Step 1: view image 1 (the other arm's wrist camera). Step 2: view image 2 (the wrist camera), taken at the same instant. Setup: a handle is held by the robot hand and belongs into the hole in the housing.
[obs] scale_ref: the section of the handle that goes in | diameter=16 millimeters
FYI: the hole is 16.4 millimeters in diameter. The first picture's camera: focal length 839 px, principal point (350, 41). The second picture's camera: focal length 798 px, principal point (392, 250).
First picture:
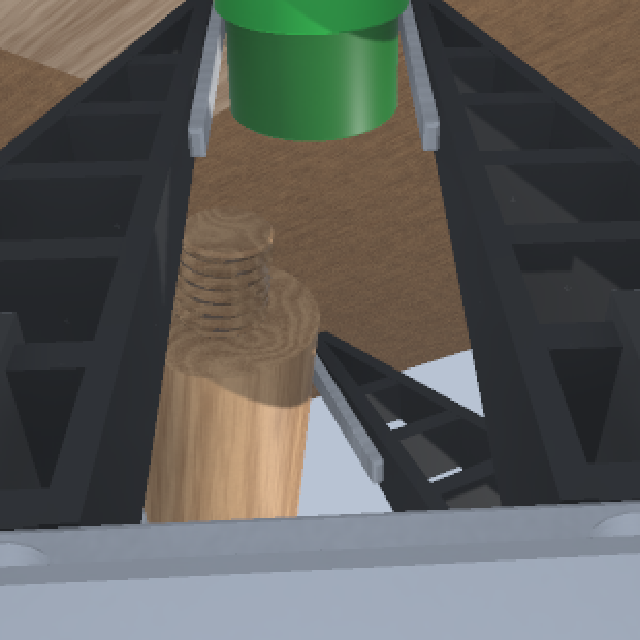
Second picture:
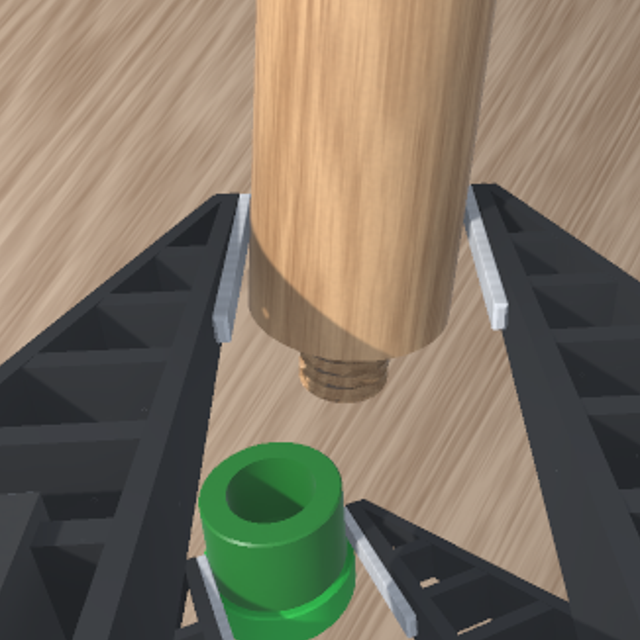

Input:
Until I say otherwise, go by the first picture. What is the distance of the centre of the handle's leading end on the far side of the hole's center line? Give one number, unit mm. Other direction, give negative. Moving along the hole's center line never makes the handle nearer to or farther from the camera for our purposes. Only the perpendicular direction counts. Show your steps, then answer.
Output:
The first picture: leading end at (227, 228), hole at (314, 104)
The second picture: leading end at (342, 376), hole at (270, 488)
Let g be the gap along the axis, d the offset away from the first picture's camera, and s the offset to the right in the first picture
s ≈ -14.8 mm
In the first picture it looks 20.0 mm out along the axis: 0.91 g - 0.42 d - 0.03 s = 20.0
In the second picture it looks 16.7 mm out along the axis: 0.72 g + 0.69 d - 0.1 s = 16.7
Solving: g = 21.4 mm, d = -0.2 mm
Final answer: -0.2
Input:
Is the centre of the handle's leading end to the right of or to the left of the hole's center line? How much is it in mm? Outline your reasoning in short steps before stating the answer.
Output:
Leading end at (227, 228), hole at (314, 104)
Gap along the axis ≈ 21.5 mm
Pushed straight in, it lands at (219, 110)
Its miss has a component of 95.0 px to the left
Scale that way ≈ 6.43 px/mm
Offset = 95.0 / 6.43 = 14.8 mm
Final answer: 14.8 mm left
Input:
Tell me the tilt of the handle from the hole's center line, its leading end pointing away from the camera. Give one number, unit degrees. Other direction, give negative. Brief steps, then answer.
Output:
Leading end at (227, 228)
50 mm back along its center line: (212, 472)
If it were straight, that would be at (242, 460)
The difference has a component of 10.6 px nearer to the camera
At about 4.47 px/mm, that's 10.6 / 4.47 = 2.4 mm
Its rear end leans asin(2.4 / 50) = 3° that way, so its leading end points further from the camera
Final answer: 3
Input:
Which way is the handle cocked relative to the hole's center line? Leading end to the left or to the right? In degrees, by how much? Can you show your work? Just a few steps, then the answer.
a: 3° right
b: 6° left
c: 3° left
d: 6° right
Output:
Leading end at (227, 228)
50 mm back along its center line: (212, 472)
If it were straight, that would be at (242, 460)
The difference has a component of 29.9 px to the left
At about 5.52 px/mm, that's 29.9 / 5.52 = 5.4 mm
Its rear end leans asin(5.4 / 50) = 6° that way, so its leading end points to the right
Final answer: d
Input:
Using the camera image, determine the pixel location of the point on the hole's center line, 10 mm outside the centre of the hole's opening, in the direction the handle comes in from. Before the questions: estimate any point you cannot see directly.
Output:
(315, 160)
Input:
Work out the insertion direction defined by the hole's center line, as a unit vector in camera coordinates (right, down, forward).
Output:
[0.00, -0.94, -0.35]
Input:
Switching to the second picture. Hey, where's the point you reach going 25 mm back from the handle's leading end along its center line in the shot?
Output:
(354, 253)
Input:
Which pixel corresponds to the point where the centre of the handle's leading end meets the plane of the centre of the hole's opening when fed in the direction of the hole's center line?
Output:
(348, 468)
